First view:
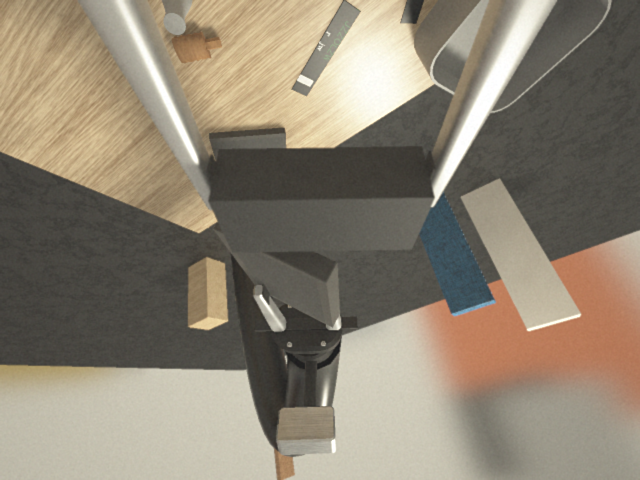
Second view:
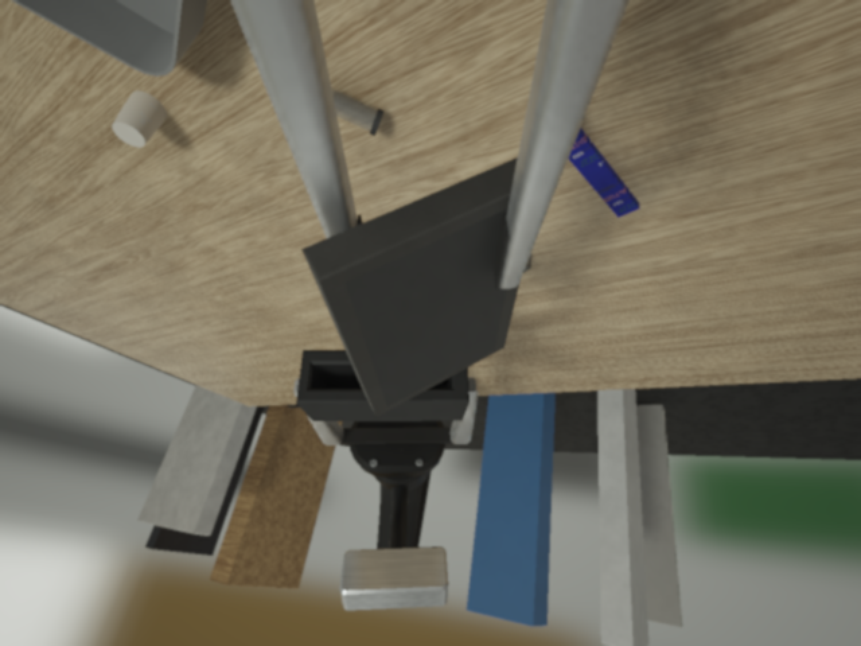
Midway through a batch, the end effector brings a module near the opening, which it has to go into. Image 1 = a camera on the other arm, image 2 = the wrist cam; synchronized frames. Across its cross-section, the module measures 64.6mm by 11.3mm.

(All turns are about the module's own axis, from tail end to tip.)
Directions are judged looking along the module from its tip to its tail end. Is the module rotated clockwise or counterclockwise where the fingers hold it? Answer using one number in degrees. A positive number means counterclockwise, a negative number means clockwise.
-29
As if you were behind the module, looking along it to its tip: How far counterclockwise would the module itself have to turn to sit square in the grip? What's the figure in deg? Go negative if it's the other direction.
-29
